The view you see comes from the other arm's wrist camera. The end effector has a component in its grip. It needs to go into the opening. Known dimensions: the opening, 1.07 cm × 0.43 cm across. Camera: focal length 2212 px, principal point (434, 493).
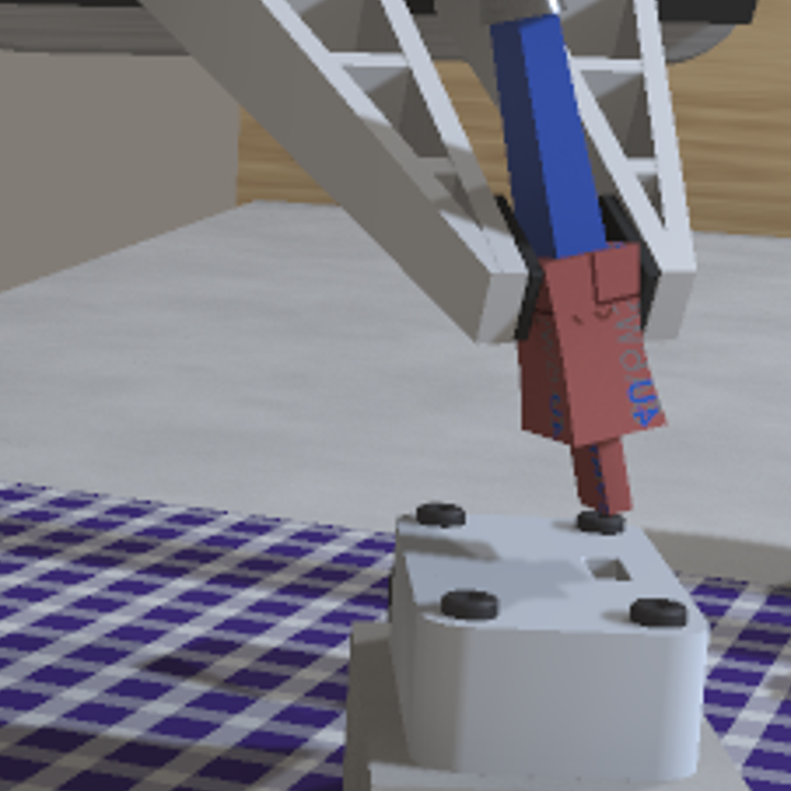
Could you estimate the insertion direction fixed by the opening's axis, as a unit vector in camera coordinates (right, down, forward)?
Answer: [-0.06, 0.98, 0.21]

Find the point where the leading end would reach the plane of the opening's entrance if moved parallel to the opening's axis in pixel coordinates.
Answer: (601, 564)

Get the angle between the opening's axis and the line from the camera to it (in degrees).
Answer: 76 degrees

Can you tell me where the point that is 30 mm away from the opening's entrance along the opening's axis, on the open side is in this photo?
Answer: (627, 312)

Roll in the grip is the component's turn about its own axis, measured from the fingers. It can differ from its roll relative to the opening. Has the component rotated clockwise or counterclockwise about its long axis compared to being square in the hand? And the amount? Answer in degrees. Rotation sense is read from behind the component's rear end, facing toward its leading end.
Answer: 0 degrees

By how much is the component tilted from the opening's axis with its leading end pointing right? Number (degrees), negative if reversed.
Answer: 14

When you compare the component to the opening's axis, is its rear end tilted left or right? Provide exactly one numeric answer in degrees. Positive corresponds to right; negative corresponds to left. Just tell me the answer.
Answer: -14

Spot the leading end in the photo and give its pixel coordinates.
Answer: (606, 507)

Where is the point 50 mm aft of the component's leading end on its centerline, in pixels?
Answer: (533, 78)

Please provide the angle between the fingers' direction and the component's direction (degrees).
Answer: 59 degrees

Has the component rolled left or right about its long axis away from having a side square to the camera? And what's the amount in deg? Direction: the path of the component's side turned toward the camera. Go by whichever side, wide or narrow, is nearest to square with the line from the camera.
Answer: right, 21 degrees
